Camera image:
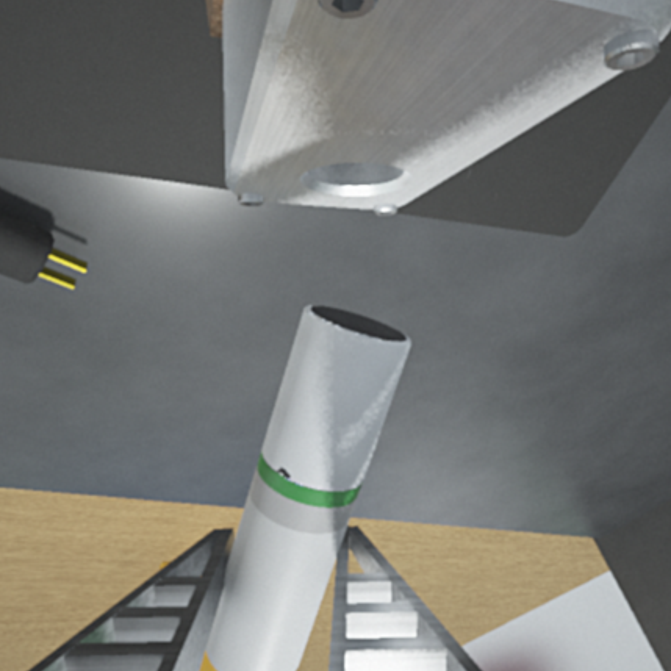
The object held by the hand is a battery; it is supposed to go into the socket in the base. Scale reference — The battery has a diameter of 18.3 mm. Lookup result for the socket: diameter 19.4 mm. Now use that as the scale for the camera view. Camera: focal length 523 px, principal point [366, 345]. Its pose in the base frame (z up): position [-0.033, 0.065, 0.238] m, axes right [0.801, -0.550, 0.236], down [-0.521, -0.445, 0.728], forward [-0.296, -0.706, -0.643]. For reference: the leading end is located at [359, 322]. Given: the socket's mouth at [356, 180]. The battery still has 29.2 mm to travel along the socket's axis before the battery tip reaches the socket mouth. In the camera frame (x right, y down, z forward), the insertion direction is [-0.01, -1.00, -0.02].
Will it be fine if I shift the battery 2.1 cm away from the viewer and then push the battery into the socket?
Not yet. Tilt the battery's tail end 19 degrees to the right and 12 degrees toward the viewer, pivoting on its leading end. Then make that move, and slide it straight in.

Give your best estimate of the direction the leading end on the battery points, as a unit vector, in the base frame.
[0.79, 0.39, -0.47]

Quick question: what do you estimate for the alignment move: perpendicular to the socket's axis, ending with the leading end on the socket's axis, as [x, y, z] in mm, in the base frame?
[-6.4, -14.6, -14.0]
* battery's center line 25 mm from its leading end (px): [314, 458]
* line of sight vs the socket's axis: 74 degrees
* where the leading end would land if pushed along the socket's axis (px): [356, 142]
